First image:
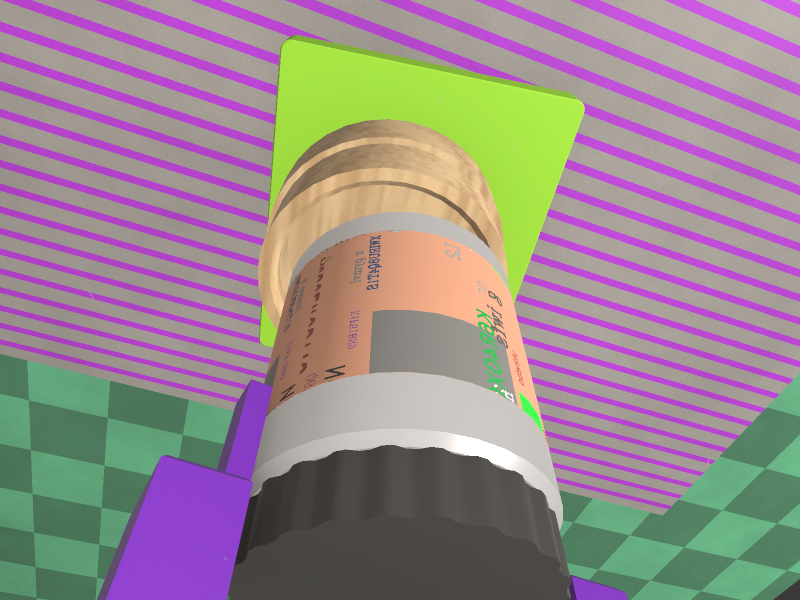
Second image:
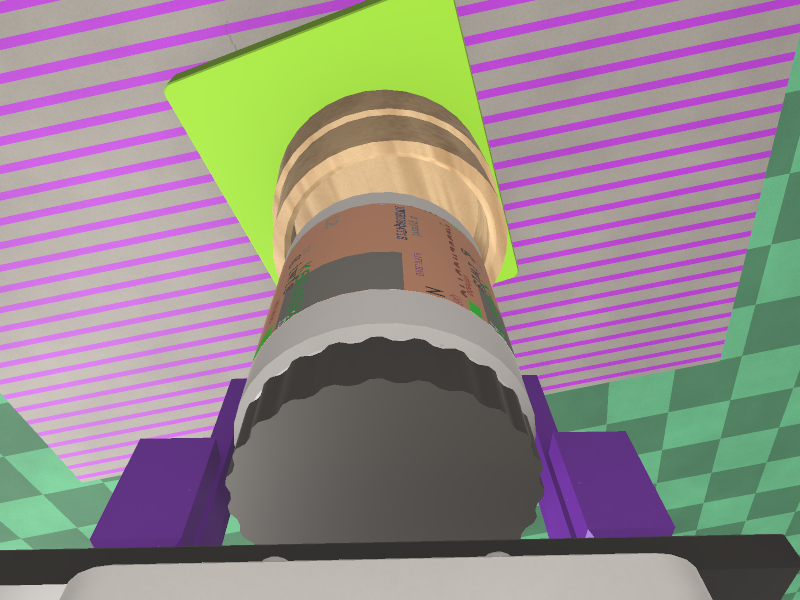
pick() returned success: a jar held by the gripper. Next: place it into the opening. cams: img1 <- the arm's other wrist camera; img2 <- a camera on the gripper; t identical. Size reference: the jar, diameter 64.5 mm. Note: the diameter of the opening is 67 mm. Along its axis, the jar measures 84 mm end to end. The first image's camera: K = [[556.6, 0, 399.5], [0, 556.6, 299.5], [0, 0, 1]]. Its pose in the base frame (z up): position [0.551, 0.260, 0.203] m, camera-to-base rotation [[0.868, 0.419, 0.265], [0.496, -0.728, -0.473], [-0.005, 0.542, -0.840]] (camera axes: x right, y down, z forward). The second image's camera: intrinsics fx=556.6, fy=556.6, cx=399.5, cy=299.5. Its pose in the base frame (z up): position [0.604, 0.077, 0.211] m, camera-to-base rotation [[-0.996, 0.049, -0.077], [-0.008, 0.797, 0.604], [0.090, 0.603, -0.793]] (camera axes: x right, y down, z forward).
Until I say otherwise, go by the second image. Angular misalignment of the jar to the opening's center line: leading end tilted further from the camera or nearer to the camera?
Further
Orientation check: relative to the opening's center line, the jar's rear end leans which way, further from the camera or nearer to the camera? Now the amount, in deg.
Nearer, 6.1°
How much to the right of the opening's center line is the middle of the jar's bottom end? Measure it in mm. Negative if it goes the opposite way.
-3.8
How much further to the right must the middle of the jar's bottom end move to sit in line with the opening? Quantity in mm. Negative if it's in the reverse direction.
+3.8
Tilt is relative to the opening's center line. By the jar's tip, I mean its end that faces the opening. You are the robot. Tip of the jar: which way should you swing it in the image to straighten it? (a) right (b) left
b
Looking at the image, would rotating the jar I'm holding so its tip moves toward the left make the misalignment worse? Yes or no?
No
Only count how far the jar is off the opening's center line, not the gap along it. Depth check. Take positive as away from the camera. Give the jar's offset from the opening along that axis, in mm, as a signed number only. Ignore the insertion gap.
+3.9
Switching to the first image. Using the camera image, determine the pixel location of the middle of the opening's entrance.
(383, 288)
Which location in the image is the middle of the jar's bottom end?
(398, 303)
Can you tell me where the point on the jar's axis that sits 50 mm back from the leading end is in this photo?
(398, 445)
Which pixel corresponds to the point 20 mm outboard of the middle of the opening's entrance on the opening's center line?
(381, 325)
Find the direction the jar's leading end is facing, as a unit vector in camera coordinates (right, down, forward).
[0.00, -0.64, 0.77]
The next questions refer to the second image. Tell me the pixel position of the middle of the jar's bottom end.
(384, 285)
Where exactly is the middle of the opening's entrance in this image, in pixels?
(391, 253)
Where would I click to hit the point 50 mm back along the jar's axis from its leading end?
(385, 386)
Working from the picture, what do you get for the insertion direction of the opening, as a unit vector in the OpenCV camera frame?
[-0.09, -0.60, 0.79]
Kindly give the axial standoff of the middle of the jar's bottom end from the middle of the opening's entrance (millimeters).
11.8 mm
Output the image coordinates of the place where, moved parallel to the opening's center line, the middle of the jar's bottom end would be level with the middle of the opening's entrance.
(382, 264)
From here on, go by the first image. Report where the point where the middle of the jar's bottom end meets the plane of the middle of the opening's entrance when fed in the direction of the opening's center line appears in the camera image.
(399, 282)
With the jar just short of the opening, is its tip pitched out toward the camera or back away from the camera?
Out toward the camera
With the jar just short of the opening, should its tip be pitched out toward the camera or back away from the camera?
Back away from the camera
